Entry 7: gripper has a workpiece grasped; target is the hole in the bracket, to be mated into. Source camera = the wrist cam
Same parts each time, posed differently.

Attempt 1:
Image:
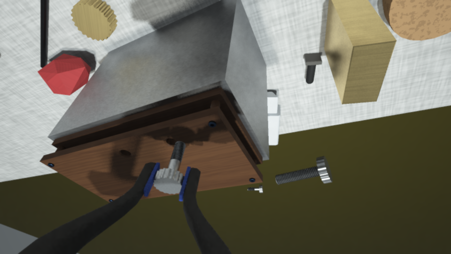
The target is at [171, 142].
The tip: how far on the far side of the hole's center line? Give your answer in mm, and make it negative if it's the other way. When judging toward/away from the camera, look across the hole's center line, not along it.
-5.5
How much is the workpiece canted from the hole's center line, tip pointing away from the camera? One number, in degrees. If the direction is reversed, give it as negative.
4
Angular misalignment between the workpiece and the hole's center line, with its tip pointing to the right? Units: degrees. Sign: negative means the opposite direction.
2
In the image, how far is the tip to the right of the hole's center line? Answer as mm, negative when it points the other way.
5.3
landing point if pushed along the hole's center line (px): [181, 139]
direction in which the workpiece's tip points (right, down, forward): [0.10, -0.70, 0.70]

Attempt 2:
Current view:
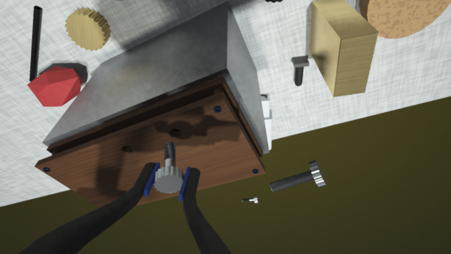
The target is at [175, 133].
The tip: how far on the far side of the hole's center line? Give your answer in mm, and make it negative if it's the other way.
1.1
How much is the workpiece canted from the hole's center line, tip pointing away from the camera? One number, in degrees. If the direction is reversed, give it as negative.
5
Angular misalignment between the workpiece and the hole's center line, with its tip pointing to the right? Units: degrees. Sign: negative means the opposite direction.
-8
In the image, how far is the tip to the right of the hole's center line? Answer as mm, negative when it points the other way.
-1.4
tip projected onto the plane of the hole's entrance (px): [172, 134]
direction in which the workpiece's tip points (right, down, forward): [-0.15, -0.65, 0.74]

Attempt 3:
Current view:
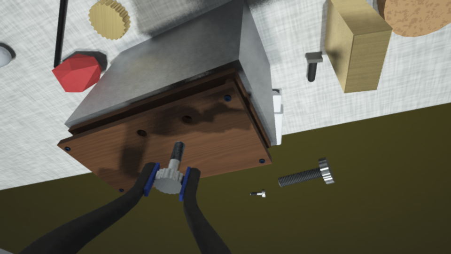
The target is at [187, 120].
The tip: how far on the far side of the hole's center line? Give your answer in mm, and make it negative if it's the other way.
0.0
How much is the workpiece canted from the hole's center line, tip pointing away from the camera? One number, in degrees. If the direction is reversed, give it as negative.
0
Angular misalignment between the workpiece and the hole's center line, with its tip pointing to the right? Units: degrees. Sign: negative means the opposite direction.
0
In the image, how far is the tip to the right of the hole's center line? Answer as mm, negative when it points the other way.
0.0
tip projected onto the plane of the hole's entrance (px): [187, 120]
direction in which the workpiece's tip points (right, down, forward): [0.08, -0.70, 0.71]

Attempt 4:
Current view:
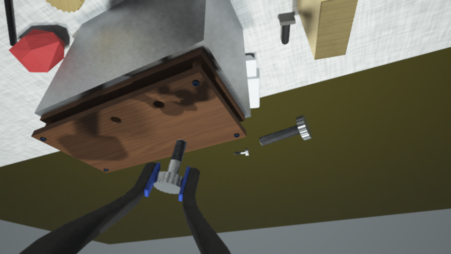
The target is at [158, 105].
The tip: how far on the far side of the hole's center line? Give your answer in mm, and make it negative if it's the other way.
-6.3
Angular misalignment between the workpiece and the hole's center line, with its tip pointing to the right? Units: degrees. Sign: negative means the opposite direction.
10
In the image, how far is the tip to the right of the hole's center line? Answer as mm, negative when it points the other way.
15.8
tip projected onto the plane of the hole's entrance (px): [185, 102]
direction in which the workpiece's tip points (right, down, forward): [0.15, -0.80, 0.58]

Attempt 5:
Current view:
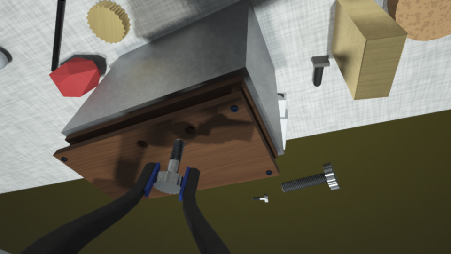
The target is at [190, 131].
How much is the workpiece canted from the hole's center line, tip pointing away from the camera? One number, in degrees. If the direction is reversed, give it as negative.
-8
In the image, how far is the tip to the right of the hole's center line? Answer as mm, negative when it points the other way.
-4.0
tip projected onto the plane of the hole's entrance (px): [183, 130]
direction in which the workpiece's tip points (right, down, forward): [0.10, -0.79, 0.60]

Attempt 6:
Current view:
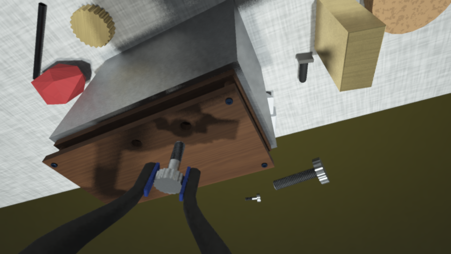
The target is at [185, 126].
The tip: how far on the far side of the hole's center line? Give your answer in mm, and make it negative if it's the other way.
3.6
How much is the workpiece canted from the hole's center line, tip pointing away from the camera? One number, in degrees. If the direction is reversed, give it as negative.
-2
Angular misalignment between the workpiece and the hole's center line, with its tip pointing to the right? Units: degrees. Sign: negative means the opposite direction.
4
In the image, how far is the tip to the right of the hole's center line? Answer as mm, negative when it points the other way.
-1.3
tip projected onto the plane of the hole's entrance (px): [182, 130]
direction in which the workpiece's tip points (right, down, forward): [0.08, -0.70, 0.71]

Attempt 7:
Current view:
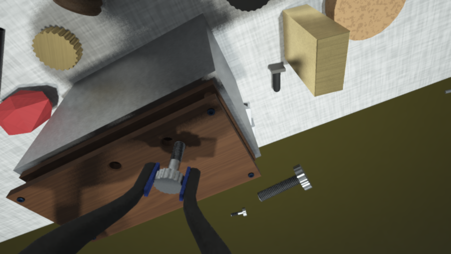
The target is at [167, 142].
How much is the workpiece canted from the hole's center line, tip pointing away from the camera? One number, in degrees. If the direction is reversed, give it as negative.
-7
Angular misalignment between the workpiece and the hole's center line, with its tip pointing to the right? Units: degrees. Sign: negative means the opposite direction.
11
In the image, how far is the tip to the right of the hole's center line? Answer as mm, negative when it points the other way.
6.9
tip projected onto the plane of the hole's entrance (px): [180, 143]
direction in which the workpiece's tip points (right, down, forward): [0.08, -0.70, 0.71]

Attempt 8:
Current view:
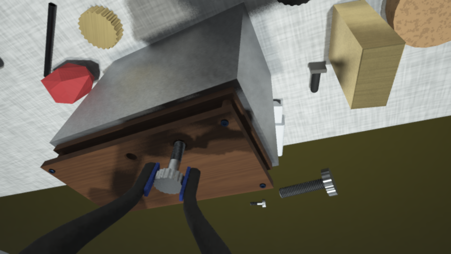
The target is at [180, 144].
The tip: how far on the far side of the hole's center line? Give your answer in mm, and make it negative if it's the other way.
-0.2
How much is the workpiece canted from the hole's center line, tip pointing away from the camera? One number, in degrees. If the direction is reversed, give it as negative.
0
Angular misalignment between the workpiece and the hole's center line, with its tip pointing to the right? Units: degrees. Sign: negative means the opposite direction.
0
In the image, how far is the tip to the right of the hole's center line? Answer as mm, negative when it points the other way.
-0.1
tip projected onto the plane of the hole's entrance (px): [180, 144]
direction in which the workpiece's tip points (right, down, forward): [0.08, -0.70, 0.71]
